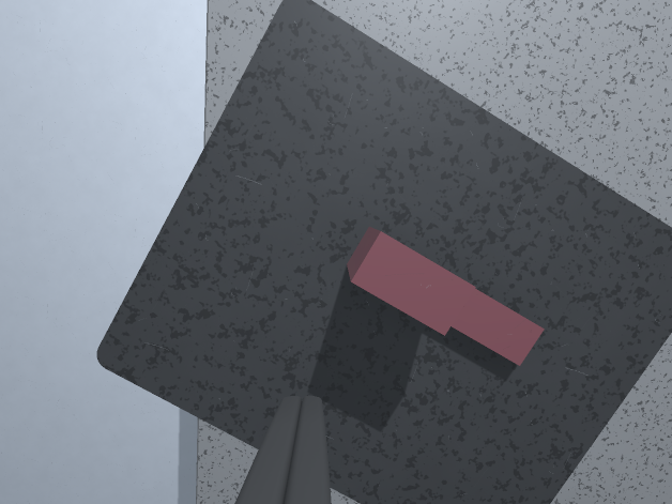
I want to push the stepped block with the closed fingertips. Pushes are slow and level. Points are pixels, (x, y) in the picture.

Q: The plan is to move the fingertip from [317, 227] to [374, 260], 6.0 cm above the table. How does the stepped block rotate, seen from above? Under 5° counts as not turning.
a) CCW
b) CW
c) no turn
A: c
